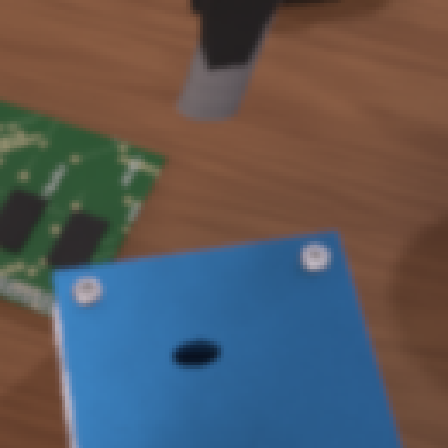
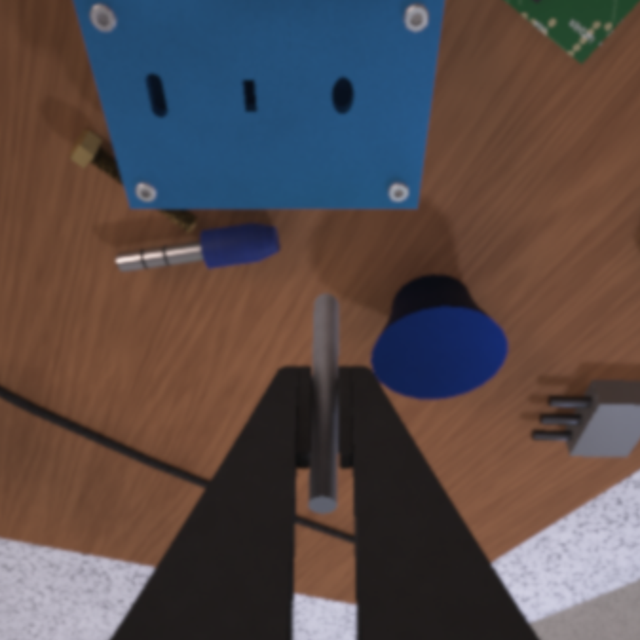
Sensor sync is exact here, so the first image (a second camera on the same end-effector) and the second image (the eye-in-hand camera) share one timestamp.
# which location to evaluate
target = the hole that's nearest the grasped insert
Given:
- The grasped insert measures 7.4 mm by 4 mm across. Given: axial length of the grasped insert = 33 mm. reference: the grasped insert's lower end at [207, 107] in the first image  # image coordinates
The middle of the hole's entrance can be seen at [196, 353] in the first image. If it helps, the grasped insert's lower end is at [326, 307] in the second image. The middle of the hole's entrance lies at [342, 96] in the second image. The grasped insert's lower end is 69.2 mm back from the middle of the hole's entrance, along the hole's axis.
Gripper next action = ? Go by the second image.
Tilt the grasped insert's rear end 12° toward the camera, pivoting on its leading end. Move the grasped insert 3.8 mm right and 0.6 mm away from the camera. Then push it straight in.
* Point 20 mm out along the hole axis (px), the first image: [198, 293]
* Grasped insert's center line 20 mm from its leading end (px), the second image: [324, 420]
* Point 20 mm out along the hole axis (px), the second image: [344, 144]
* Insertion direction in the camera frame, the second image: [0.00, -0.79, 0.61]
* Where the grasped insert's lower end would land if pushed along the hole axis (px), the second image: [325, 93]
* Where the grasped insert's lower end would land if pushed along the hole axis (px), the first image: [197, 374]
